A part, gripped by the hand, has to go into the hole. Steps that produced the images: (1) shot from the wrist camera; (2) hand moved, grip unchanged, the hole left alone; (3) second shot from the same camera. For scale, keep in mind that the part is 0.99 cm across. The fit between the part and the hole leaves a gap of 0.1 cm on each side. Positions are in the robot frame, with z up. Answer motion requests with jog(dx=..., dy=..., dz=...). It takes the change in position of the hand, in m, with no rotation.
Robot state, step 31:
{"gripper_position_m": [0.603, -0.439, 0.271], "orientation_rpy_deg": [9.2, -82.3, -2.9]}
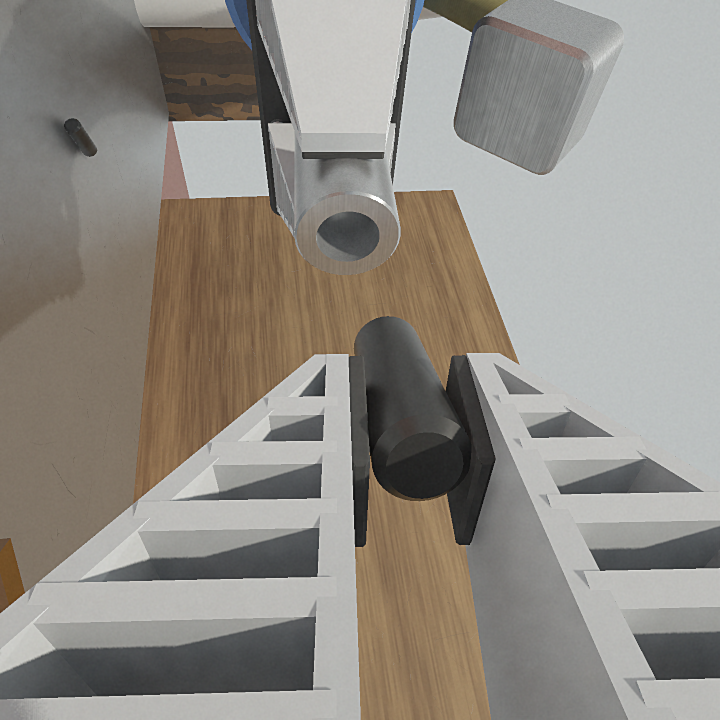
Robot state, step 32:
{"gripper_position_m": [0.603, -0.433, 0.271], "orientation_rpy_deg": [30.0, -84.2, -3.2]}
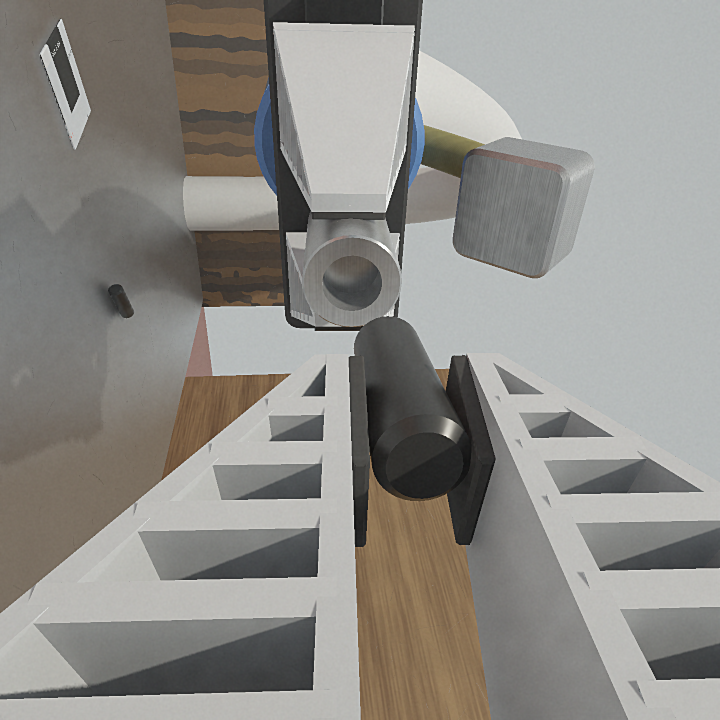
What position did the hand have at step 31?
[0.603, -0.439, 0.271]
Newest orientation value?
[30.0, -84.2, -3.2]
